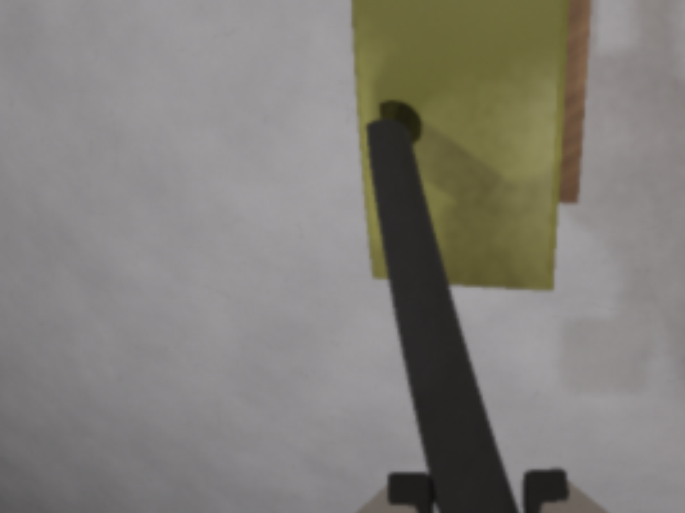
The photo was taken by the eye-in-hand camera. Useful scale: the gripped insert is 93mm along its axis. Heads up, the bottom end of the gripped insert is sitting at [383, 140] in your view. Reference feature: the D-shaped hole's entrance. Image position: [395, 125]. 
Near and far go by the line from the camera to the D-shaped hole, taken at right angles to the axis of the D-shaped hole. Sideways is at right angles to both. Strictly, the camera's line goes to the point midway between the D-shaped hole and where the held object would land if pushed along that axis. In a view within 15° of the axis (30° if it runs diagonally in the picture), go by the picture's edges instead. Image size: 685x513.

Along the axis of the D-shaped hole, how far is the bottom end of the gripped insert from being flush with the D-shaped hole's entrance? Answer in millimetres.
9.4 mm

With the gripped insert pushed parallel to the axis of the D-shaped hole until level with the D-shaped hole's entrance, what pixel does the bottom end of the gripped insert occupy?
[392, 122]

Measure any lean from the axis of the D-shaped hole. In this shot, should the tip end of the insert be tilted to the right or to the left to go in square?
It should be tilted to the right.

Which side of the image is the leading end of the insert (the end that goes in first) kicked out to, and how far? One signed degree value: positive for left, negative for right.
20°

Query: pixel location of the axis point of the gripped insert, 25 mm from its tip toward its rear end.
[397, 215]

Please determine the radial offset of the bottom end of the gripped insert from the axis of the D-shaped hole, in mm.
1.1
